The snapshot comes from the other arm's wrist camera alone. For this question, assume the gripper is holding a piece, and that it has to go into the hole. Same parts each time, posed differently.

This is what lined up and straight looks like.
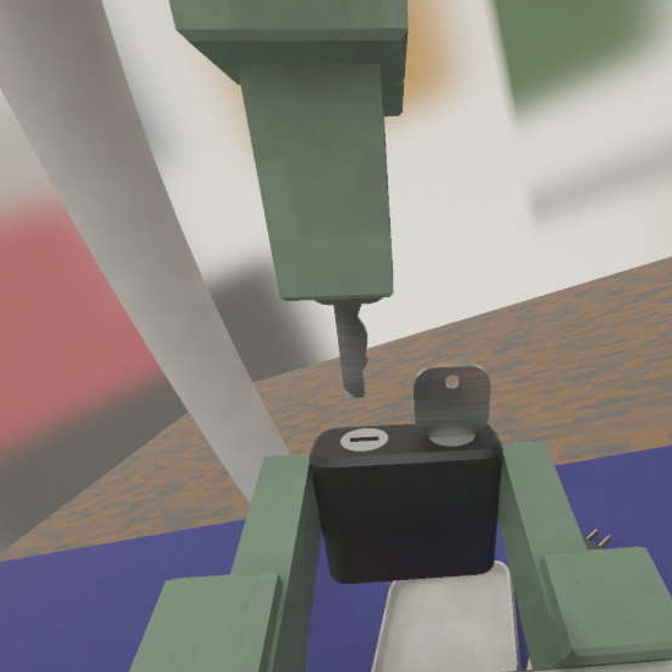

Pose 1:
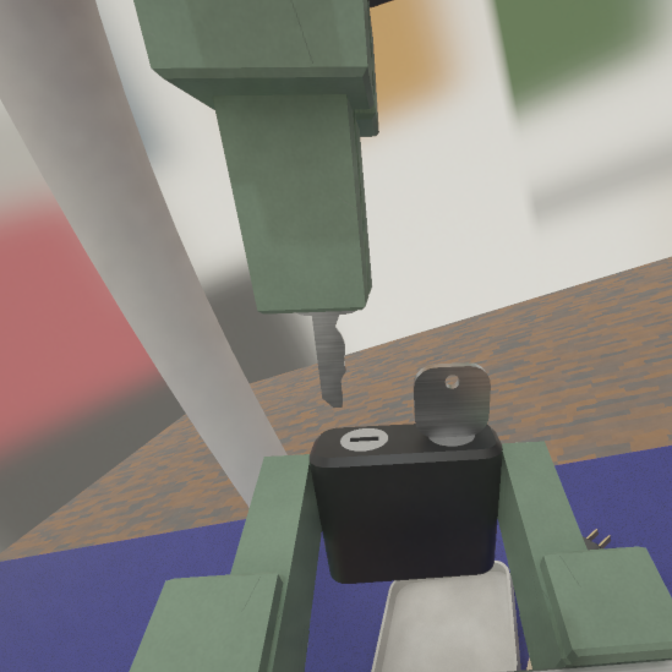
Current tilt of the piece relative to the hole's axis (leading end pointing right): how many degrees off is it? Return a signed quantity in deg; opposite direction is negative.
-1
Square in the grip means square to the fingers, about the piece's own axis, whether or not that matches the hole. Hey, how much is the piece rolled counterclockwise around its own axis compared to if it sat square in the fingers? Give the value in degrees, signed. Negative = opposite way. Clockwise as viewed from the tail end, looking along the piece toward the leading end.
5
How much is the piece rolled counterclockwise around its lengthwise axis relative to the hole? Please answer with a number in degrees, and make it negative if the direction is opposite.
5
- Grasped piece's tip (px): [338, 406]

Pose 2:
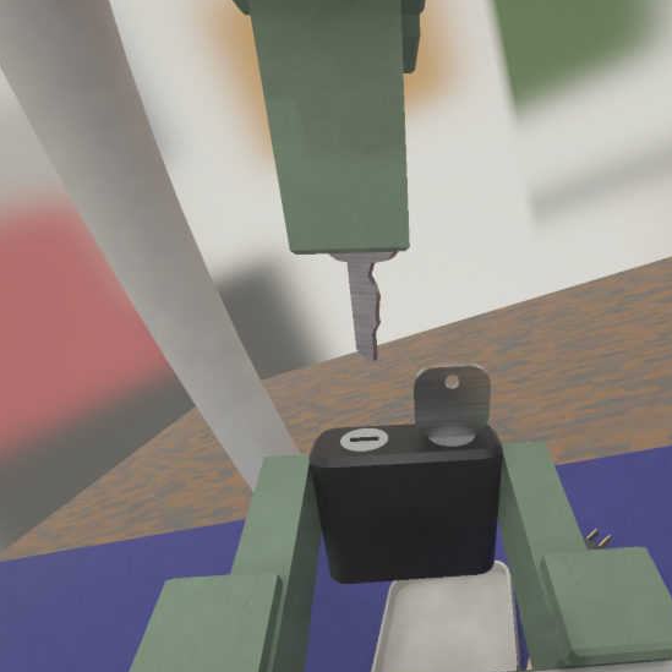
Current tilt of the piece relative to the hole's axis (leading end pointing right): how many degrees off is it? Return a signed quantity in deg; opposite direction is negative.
0
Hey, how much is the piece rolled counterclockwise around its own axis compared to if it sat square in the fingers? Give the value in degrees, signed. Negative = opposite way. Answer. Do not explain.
-29
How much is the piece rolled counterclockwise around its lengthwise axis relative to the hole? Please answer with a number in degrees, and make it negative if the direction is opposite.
-29
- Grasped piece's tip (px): [371, 359]

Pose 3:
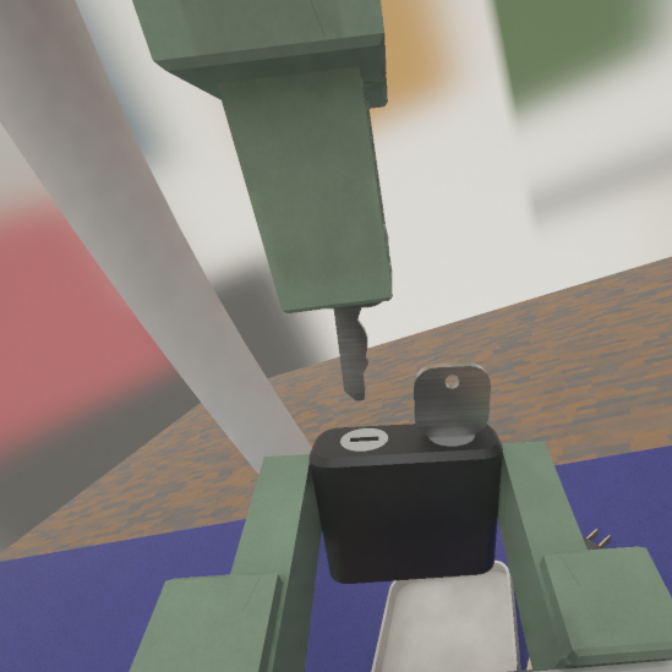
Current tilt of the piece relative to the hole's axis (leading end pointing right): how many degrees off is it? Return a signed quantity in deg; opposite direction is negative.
0
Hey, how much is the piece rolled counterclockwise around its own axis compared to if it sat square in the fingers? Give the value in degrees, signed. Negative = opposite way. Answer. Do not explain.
0
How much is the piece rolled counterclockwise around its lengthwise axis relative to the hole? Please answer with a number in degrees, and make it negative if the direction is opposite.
0
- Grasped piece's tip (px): [360, 399]

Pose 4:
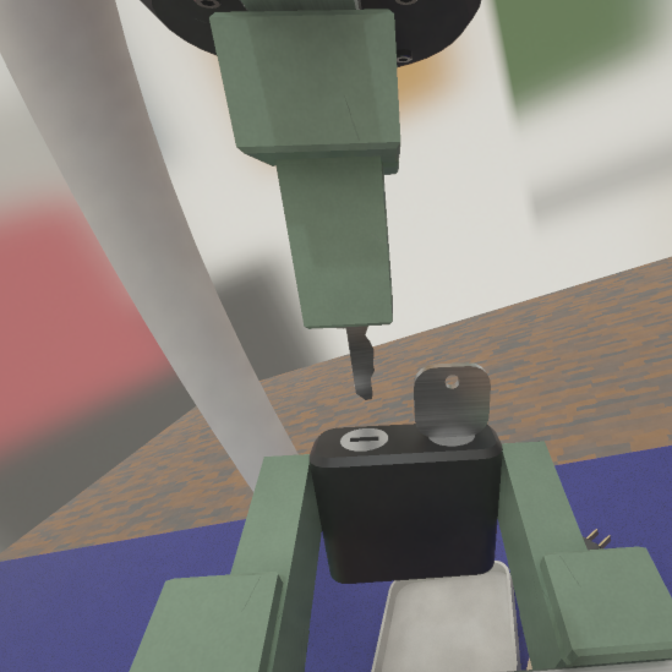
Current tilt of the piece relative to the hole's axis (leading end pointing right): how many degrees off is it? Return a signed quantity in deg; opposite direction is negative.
2
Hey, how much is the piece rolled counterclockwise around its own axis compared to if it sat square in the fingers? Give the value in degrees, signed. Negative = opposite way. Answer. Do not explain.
10
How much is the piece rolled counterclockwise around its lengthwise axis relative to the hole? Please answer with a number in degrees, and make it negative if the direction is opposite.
10
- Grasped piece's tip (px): [368, 398]
